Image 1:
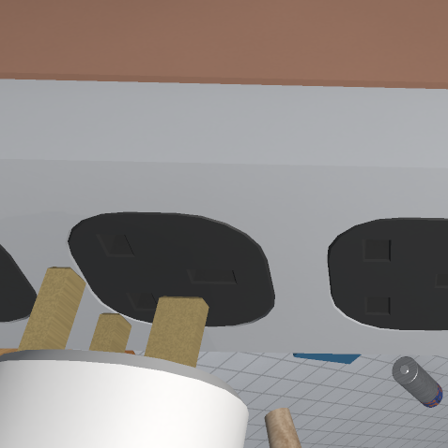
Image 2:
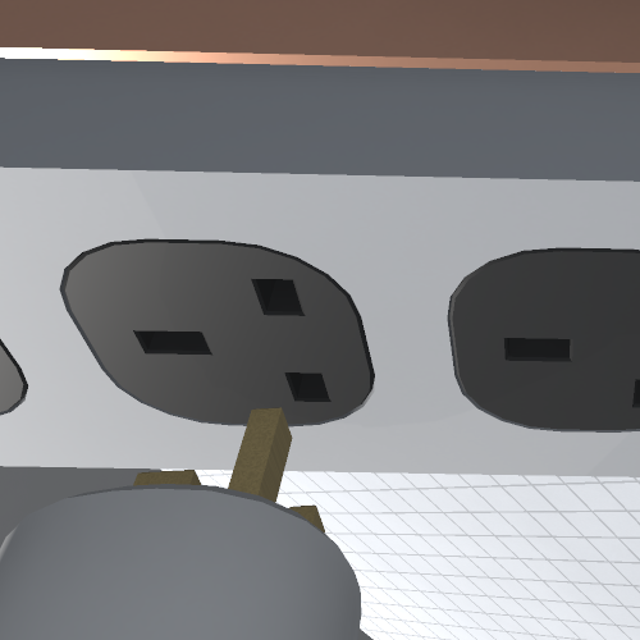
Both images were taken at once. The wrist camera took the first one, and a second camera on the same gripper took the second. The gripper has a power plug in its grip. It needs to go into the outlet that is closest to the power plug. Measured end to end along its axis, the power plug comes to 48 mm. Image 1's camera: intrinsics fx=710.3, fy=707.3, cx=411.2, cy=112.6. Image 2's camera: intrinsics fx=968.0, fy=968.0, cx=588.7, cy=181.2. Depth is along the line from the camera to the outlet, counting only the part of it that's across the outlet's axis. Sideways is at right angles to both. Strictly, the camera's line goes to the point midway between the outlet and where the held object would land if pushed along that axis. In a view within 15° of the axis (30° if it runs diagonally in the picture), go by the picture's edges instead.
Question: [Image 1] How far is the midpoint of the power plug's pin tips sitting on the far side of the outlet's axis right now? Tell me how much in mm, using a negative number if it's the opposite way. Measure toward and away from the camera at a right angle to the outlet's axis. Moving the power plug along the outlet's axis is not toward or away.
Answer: -13

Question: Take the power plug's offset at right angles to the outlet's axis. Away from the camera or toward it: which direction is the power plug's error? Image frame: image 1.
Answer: Toward the camera.

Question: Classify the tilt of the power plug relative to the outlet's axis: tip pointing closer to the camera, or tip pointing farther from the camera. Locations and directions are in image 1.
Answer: closer

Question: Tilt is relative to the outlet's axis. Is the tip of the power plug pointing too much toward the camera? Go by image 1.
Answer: Yes

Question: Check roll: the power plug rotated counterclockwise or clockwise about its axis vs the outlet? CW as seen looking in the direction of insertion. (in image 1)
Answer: counterclockwise

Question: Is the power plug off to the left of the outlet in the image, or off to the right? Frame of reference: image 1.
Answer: It's off to the left.

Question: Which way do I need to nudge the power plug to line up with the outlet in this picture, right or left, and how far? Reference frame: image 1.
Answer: Right, 5 mm

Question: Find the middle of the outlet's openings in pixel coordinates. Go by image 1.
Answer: (175, 276)

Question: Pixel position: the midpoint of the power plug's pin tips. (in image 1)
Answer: (144, 298)

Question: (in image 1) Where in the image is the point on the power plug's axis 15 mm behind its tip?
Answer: (121, 383)

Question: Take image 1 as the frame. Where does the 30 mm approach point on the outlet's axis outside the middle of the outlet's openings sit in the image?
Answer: (136, 422)

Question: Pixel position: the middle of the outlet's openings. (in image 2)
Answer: (226, 343)

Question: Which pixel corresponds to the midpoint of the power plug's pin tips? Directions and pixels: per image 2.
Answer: (224, 474)

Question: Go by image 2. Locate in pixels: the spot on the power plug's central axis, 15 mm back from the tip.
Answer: (194, 572)

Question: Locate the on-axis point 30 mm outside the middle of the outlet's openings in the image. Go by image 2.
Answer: (160, 553)

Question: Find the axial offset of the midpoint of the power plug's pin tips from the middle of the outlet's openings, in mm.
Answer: 13

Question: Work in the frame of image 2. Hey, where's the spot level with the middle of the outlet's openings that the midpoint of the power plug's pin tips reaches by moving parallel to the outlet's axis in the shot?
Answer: (247, 395)

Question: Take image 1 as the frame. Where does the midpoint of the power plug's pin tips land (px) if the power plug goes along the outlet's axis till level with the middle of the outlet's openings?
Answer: (162, 239)

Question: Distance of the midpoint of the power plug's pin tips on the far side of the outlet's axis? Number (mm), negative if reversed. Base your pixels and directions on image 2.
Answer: 13
